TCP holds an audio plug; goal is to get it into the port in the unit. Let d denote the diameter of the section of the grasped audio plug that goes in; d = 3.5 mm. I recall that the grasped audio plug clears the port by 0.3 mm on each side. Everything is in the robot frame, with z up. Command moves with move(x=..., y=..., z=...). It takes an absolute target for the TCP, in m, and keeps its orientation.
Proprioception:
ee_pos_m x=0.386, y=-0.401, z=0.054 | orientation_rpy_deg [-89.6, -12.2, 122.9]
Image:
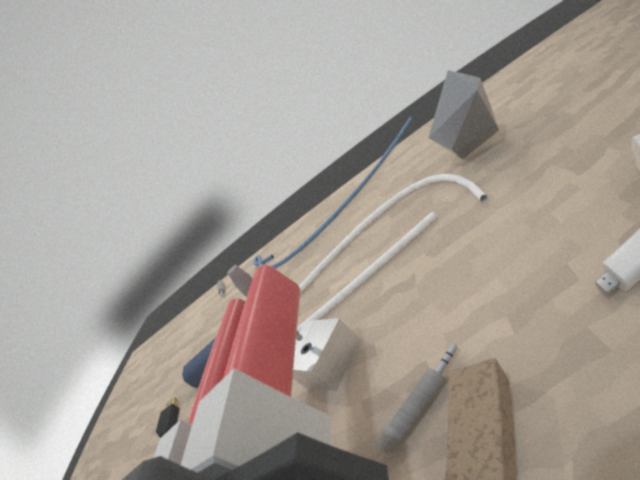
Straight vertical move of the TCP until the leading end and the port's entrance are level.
move(x=0.386, y=-0.401, z=0.048)

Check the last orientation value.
[-89.6, -12.2, 122.9]
